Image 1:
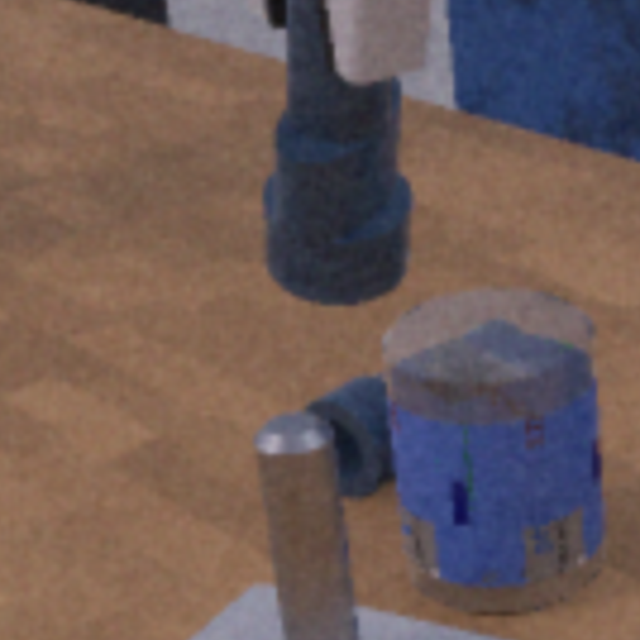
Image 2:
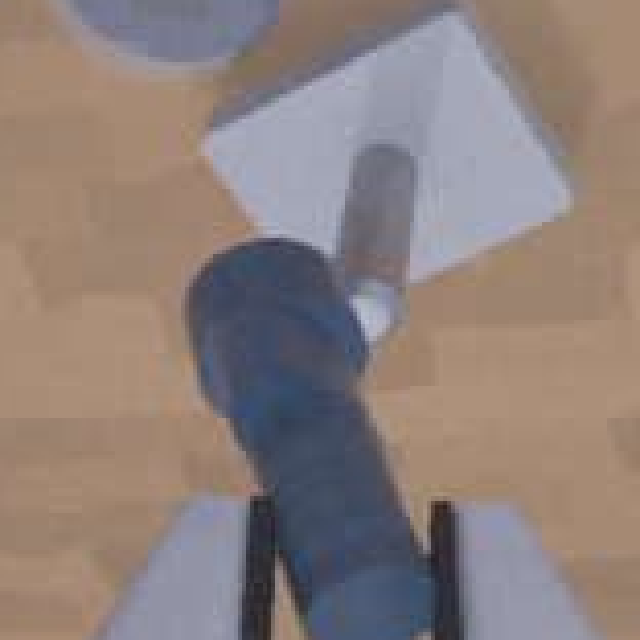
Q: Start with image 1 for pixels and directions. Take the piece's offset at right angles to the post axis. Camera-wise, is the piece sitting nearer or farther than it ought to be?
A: farther
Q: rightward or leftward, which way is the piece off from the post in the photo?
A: rightward
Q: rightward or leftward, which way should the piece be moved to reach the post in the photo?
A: leftward
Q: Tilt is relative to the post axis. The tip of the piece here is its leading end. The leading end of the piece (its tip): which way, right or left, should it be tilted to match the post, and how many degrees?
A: Right, 5.6°
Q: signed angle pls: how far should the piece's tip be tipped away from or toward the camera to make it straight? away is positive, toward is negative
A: -19.3°
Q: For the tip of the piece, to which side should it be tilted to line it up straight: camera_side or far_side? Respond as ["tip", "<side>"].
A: ["tip", "camera_side"]
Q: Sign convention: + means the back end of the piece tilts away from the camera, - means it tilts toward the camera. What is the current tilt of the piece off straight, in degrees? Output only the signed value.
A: -19.3
